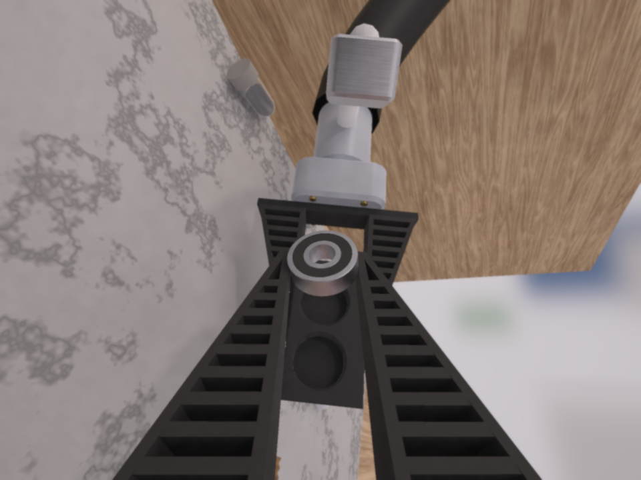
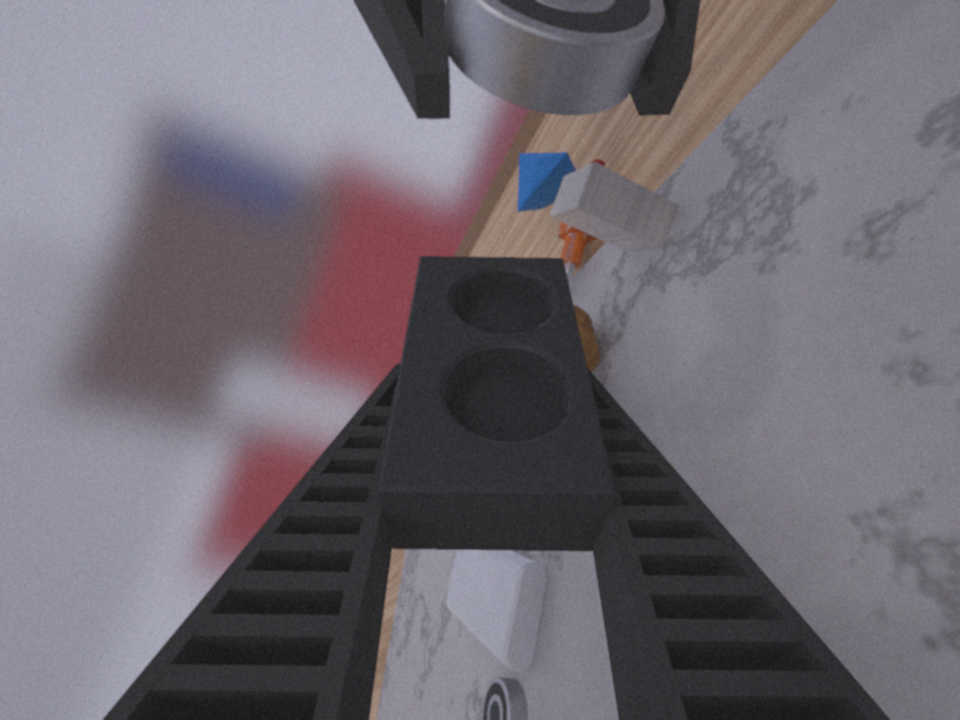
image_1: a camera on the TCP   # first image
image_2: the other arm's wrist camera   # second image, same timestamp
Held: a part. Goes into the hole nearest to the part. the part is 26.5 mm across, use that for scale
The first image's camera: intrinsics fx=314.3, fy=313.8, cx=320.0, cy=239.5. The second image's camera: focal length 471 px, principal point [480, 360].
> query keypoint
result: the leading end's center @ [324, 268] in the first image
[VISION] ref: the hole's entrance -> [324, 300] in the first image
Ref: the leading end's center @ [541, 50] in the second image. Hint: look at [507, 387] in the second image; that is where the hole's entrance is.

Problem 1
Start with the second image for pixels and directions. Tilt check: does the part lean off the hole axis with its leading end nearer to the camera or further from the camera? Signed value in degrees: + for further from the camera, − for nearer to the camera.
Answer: 17
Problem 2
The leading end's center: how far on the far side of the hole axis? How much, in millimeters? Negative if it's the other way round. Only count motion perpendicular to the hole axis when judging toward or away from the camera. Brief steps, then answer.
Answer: The second image: leading end at [541, 50], hole at [507, 387]
The first image: leading end at [324, 268], hole at [324, 300]
Let g be the gap along the axis, d the offset away from the second image's camera, and s the offset to the right in the second image
s ≈ 0.9 mm
In the second image it looks 45.3 mm out along the axis: 0.68 g + 0.73 d = 45.3
In the first image it looks 12.2 mm out along the axis: 0.29 g - 0.95 d + 0.08 s = 12.2
Solving: g = 60.5 mm, d = 5.7 mm
Final answer: 5.7
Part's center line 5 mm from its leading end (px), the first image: [323, 259]
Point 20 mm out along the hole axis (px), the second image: [513, 314]
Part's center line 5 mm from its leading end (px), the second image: [552, 9]
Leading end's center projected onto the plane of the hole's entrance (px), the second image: [513, 368]
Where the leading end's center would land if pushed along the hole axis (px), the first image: [320, 309]
